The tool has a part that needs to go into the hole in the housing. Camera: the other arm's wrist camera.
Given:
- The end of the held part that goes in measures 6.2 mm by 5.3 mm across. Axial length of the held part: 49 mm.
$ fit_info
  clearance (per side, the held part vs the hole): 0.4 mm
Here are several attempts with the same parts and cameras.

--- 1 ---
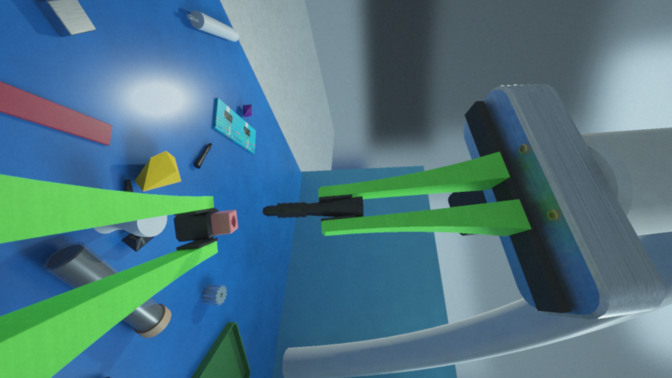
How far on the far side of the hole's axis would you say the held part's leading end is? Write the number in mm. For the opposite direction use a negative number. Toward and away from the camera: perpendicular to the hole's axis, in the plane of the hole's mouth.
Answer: 2.0
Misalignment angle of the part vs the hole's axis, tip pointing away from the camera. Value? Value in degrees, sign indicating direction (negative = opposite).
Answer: 6
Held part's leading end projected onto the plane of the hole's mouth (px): x=234, y=213
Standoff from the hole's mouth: 14.0 mm

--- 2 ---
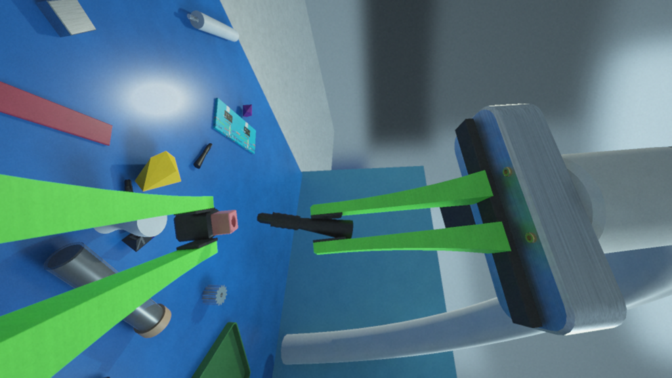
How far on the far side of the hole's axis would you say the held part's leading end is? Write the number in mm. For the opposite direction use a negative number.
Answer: 4.9
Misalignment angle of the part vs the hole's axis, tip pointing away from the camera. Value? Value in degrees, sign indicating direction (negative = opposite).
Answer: -5
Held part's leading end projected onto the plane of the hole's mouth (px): x=236, y=219
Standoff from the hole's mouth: 10.1 mm

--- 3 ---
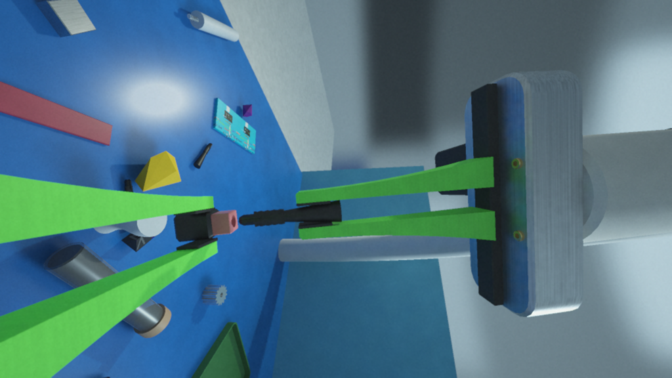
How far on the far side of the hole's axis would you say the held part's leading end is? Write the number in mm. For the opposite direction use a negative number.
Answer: 0.0
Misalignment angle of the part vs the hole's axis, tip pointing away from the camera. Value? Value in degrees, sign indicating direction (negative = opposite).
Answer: 0
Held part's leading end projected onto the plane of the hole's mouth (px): x=233, y=221
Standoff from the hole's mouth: 2.9 mm

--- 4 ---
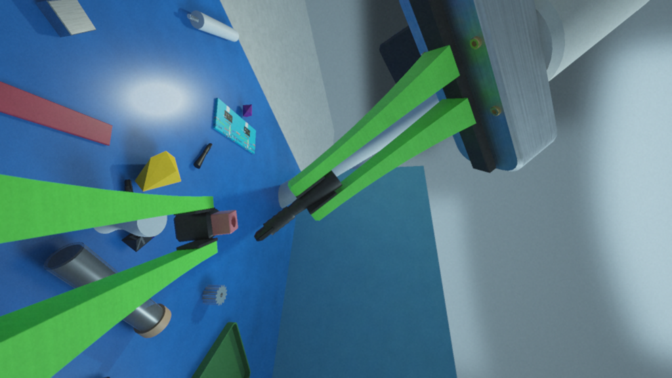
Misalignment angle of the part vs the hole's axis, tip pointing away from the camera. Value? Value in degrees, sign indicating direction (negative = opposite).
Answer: 5
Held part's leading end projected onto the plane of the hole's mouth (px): x=235, y=240
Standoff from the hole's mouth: 9.8 mm
